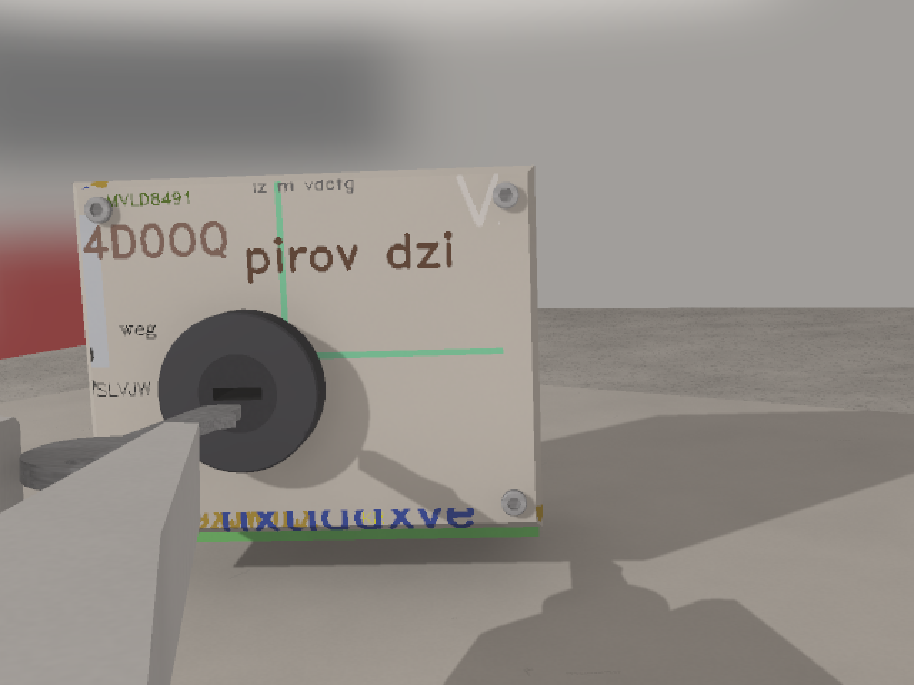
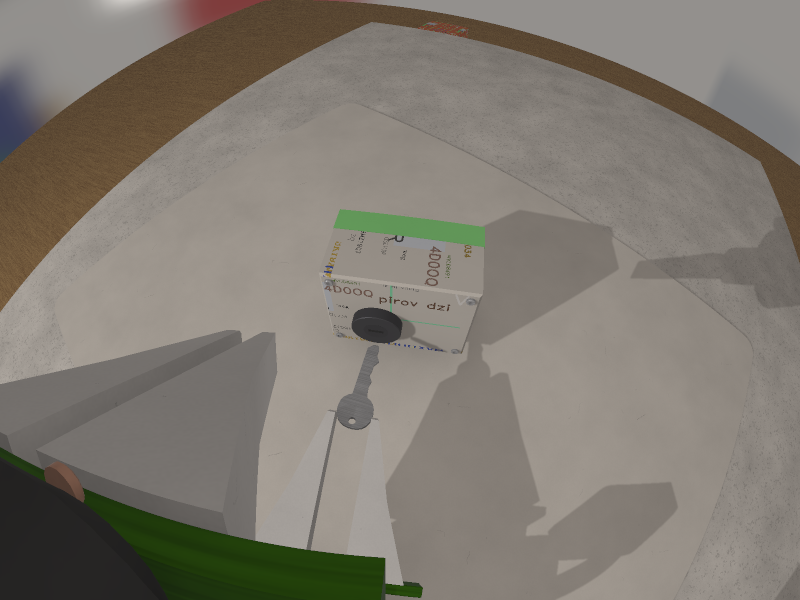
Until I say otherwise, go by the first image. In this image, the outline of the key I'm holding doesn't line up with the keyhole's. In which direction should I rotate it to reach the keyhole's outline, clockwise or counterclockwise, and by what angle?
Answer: Counterclockwise, 3.4°.

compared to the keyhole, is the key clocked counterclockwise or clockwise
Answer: clockwise

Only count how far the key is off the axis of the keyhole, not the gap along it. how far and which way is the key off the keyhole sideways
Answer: 2 mm right

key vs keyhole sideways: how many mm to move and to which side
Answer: 2 mm, left

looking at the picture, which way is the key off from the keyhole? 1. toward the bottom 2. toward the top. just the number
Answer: 1

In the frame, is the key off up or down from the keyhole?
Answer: down

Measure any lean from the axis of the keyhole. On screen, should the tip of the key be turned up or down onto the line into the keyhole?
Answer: up

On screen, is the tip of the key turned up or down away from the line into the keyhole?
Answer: down

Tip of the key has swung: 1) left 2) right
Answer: 2

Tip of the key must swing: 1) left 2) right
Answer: 1
